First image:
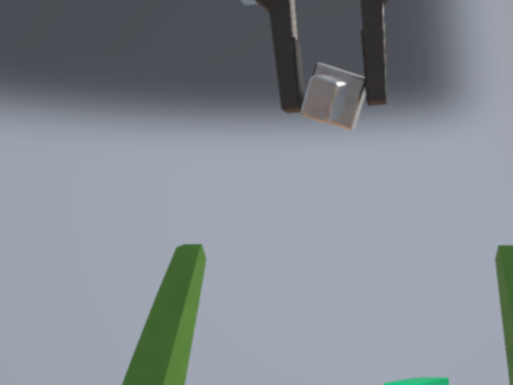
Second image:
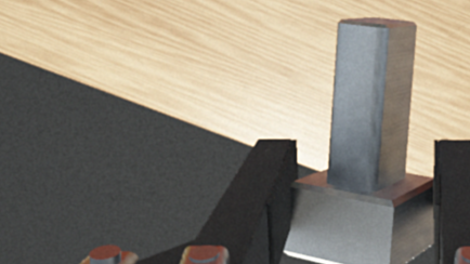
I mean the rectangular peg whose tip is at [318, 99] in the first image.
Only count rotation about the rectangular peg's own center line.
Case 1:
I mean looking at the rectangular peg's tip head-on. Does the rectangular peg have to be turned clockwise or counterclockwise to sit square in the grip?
counterclockwise

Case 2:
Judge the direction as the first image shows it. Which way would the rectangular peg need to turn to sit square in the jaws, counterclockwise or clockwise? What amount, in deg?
23° counterclockwise

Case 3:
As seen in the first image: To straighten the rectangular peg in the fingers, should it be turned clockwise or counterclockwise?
counterclockwise
